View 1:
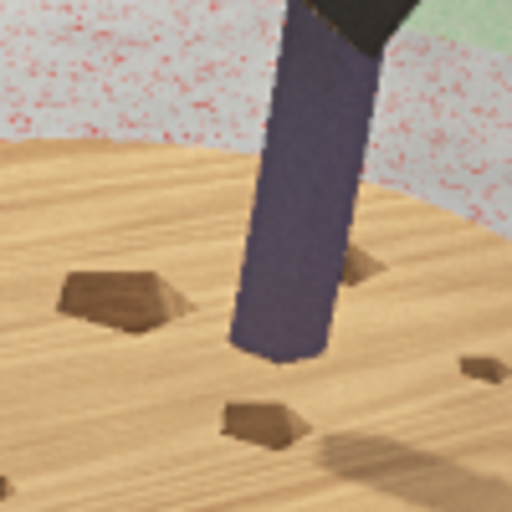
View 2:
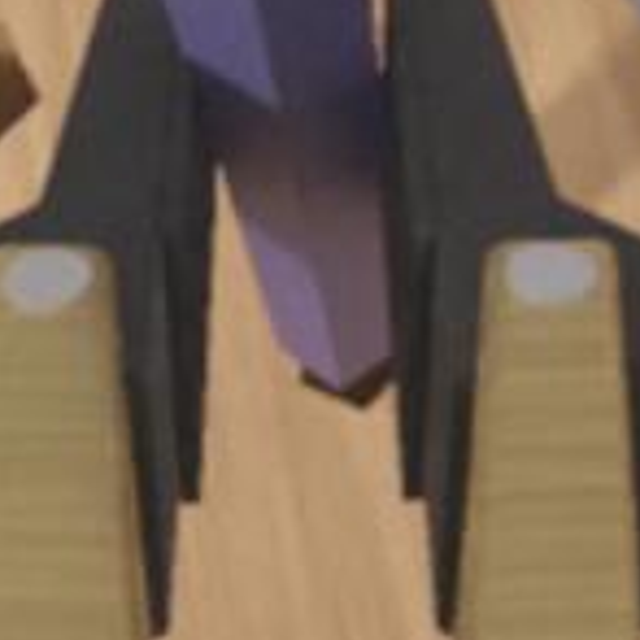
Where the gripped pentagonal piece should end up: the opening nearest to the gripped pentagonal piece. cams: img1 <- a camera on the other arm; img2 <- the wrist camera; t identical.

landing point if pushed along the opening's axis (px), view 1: (263, 417)
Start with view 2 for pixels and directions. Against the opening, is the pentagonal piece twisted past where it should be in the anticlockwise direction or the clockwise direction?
clockwise
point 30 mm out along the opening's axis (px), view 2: (362, 294)
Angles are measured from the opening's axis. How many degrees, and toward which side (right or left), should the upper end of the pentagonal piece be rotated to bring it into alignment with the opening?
4.4° to the right
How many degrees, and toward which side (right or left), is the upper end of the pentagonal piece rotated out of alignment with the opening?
4.4° to the left
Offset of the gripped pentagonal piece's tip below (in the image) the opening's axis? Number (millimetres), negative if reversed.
-0.5
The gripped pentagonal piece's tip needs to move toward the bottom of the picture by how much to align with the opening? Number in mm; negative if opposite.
0.5
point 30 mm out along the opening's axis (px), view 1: (294, 211)
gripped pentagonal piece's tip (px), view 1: (273, 348)
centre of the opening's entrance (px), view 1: (264, 423)
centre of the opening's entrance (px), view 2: (352, 353)
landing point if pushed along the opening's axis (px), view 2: (338, 349)
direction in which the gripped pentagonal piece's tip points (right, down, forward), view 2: [0.10, 0.46, 0.88]
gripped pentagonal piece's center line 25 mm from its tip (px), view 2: (324, 250)
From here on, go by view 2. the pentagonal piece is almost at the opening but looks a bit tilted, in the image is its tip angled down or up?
its tip is angled down.
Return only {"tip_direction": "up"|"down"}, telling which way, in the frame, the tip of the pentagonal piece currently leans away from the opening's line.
{"tip_direction": "down"}
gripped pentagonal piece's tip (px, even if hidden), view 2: (340, 330)
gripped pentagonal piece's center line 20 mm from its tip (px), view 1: (302, 199)
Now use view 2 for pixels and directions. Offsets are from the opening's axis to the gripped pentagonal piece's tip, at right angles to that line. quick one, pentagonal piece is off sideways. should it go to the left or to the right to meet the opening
to the right
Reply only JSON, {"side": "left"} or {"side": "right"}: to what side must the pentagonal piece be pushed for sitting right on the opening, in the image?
{"side": "right"}
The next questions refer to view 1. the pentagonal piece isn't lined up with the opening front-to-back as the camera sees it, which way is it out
back, away from the camera
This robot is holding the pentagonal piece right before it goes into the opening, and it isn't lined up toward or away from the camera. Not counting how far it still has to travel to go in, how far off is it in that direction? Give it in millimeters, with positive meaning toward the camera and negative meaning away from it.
-1.6 mm
